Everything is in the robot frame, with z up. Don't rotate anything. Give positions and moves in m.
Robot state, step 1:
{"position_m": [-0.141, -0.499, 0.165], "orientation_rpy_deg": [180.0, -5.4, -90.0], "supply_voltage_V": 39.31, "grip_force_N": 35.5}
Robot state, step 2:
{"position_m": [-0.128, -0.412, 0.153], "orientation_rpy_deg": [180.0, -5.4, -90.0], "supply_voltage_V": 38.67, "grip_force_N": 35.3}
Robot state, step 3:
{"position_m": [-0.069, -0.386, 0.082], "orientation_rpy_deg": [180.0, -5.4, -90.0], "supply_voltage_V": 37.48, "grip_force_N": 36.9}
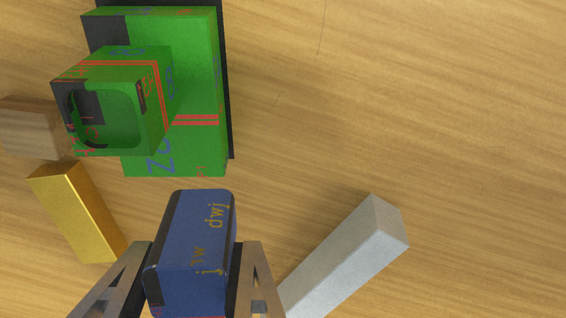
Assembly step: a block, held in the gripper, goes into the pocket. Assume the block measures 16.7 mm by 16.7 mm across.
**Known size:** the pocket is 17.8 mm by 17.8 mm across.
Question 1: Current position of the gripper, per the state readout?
[-0.069, -0.386, 0.082]
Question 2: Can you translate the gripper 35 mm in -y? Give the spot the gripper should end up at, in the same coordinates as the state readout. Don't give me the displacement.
[-0.069, -0.421, 0.082]
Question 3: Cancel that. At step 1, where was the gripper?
[-0.141, -0.499, 0.165]
